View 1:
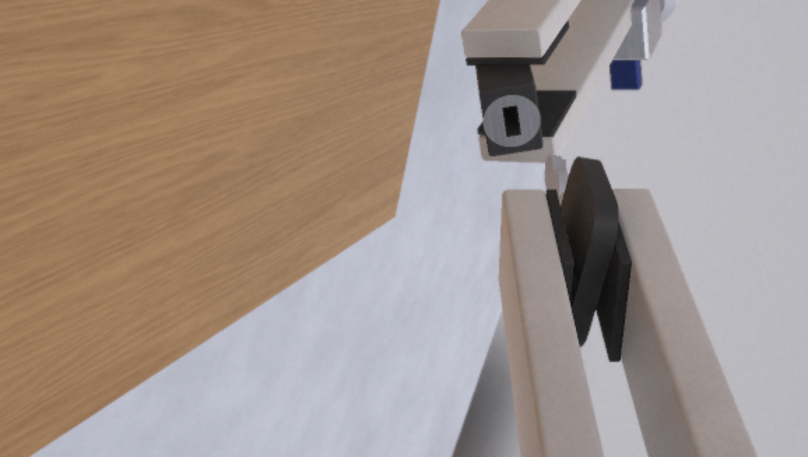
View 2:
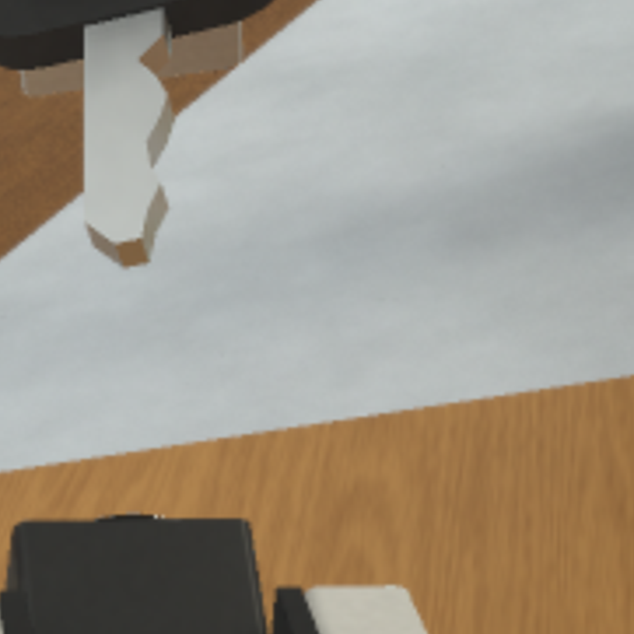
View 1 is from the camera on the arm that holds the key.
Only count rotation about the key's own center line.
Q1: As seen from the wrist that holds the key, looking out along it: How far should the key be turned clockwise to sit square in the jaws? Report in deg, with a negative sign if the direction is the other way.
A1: -10
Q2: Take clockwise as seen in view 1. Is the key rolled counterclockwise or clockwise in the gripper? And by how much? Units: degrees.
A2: Clockwise, 10°
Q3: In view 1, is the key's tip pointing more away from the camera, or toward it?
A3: Away
